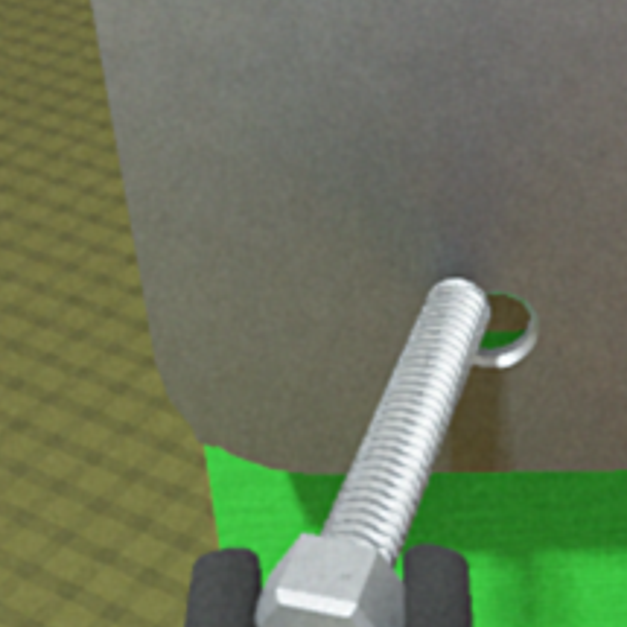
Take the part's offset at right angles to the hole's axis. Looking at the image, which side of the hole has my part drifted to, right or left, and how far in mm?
Left, 4 mm
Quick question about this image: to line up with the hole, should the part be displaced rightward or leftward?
It should be displaced rightward.
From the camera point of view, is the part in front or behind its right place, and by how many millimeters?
In front, 6 mm
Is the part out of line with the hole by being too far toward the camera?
Yes
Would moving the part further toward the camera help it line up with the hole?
No
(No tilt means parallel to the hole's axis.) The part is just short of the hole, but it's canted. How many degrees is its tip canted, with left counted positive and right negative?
-16°
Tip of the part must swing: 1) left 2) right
1
